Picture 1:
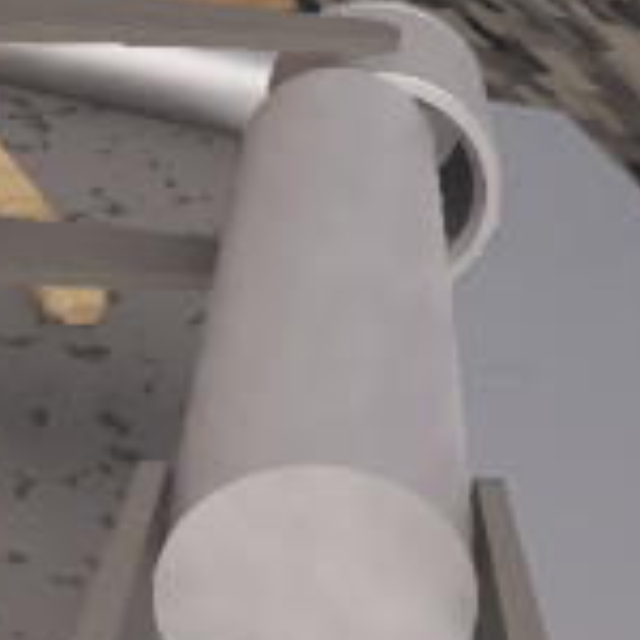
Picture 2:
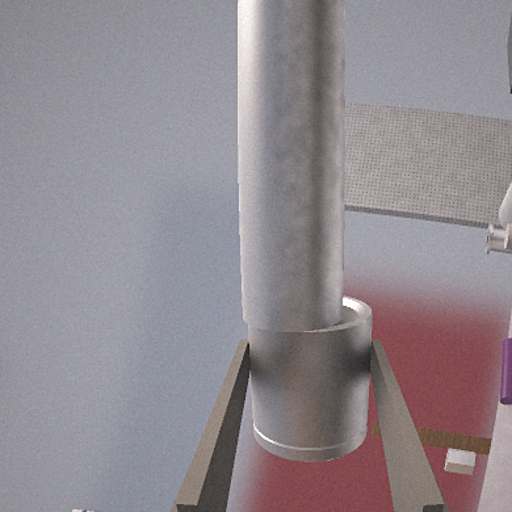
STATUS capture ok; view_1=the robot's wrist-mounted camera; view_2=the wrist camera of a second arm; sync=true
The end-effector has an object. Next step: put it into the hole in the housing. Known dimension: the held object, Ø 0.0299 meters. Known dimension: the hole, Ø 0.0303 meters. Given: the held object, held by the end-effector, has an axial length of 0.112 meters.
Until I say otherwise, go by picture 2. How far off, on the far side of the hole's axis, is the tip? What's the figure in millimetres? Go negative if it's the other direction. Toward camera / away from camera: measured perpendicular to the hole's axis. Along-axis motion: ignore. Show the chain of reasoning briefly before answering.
Picture 2: tip at (292, 315), hole at (310, 309)
Picture 1: tip at (337, 161), hole at (376, 194)
Let g be the gap along the axis, d the offset away from picture 2's camera, and s the offset to the right in picture 2
s ≈ -5.3 mm
In picture 2 it looks -1.7 mm out along the axis: 0.95 g + 0.3 d + 0.01 s = -1.7
In picture 1 it looks -5.8 mm across the axis (right is positive): 1.0 d - 0.05 s = -5.8
Solving: g = 0.2 mm, d = -6.1 mm
=> -6.1
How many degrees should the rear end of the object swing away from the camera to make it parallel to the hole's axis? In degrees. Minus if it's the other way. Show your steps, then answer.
If it were straight, the object would be seen about 72° from end-on
It's seen about 72° from end-on
Its rear end leans 72 - 72 = 0°
=> 0
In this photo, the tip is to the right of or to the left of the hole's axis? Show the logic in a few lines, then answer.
Tip at (292, 315), hole at (310, 309)
Gap along the axis ≈ 0.2 mm
Pushed straight in, it lands at (292, 315)
Its miss has a component of 17.3 px to the left
Scale that way ≈ 3.27 px/mm
Offset = 17.3 / 3.27 = 5.3 mm
=> left
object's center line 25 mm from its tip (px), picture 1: (334, 225)
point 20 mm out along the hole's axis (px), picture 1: (377, 247)
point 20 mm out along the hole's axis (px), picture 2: (310, 245)
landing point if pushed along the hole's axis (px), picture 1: (337, 160)
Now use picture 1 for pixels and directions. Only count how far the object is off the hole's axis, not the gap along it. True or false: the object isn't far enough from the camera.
True
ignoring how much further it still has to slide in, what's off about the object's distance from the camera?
it's too close
